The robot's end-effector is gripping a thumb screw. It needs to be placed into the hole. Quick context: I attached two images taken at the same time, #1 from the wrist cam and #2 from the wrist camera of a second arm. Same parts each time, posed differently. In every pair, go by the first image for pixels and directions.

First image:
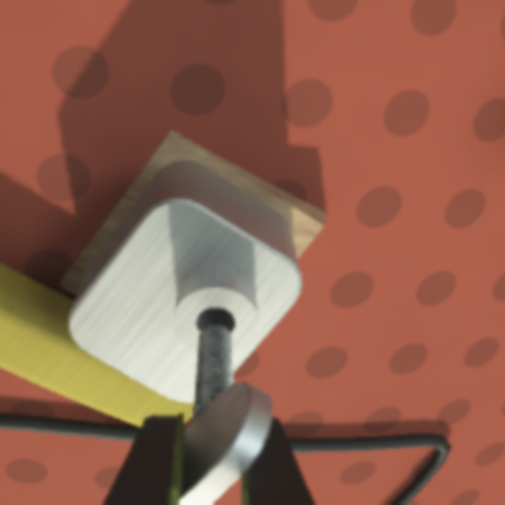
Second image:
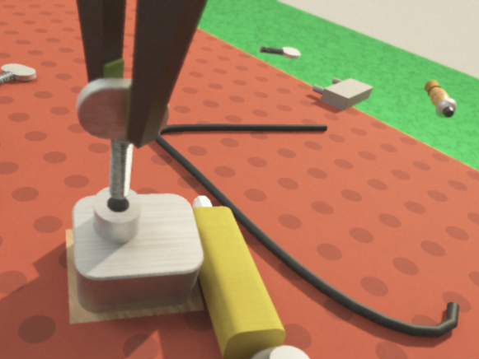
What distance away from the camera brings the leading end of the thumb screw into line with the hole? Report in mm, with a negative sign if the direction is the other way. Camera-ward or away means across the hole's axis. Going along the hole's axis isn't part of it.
0.0
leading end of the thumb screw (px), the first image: (215, 338)
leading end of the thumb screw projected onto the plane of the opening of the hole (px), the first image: (215, 323)

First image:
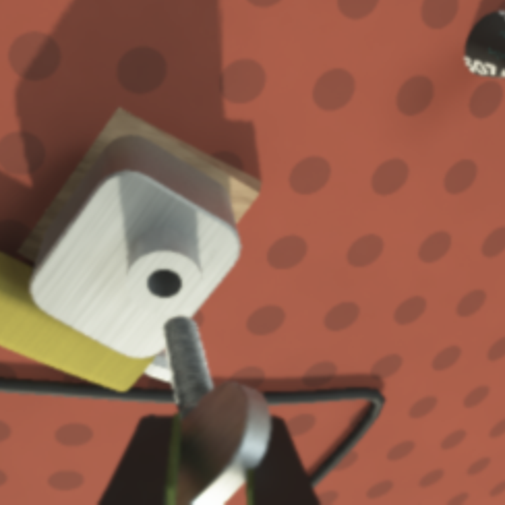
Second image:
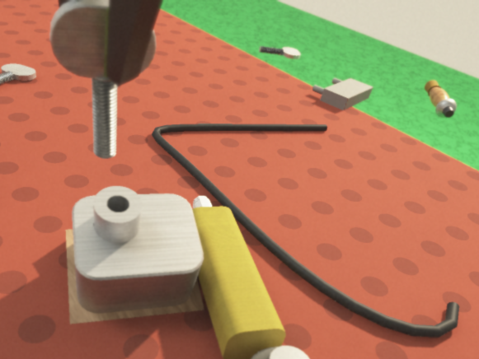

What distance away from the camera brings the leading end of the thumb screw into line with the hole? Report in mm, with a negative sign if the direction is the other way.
3.7
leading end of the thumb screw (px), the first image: (179, 328)
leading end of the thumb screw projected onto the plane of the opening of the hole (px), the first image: (176, 267)

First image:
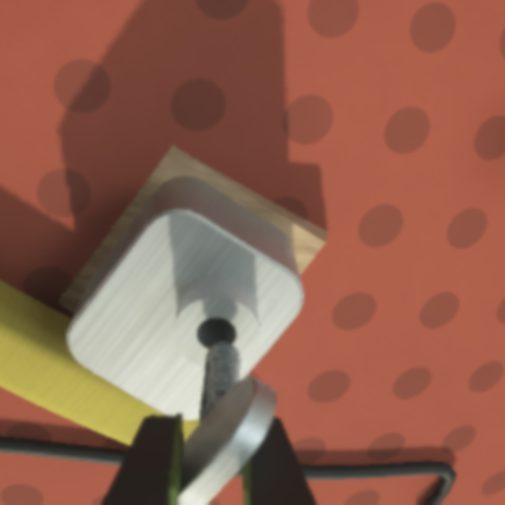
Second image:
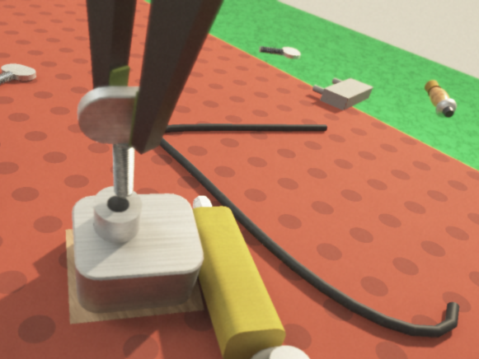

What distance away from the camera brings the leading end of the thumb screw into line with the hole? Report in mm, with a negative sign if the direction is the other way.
-2.9
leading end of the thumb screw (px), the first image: (223, 356)
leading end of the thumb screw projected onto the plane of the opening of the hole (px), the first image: (223, 348)

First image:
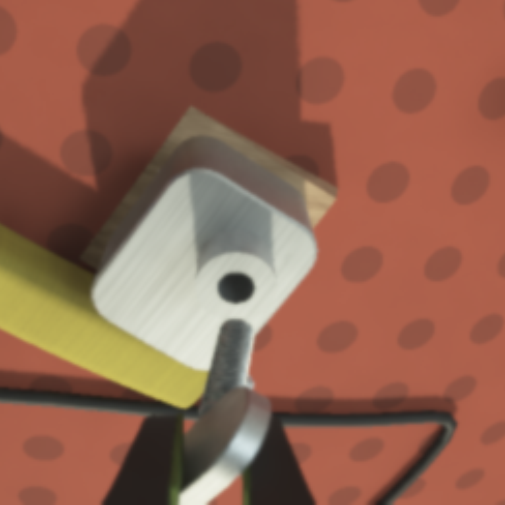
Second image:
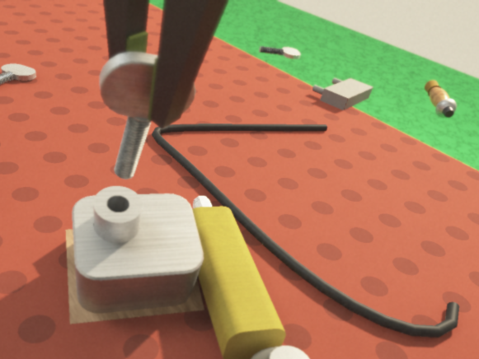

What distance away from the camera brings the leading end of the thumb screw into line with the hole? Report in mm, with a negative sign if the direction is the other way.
-1.5
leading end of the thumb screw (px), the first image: (236, 331)
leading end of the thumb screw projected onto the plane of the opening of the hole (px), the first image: (236, 295)

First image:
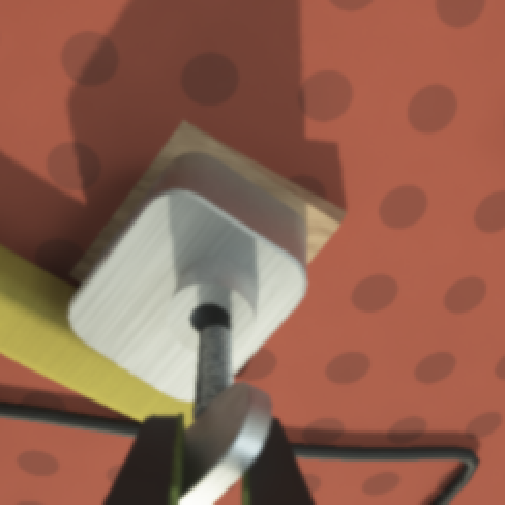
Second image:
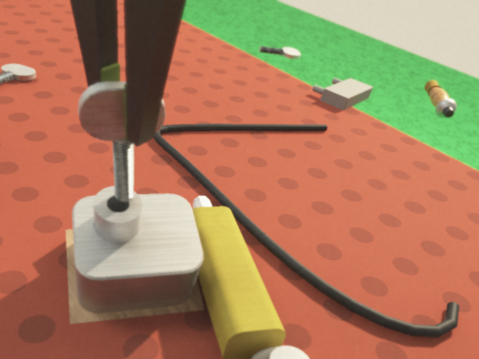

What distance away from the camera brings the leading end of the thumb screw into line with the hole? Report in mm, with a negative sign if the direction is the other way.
-3.0
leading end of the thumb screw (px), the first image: (215, 338)
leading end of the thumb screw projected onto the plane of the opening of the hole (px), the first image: (216, 336)
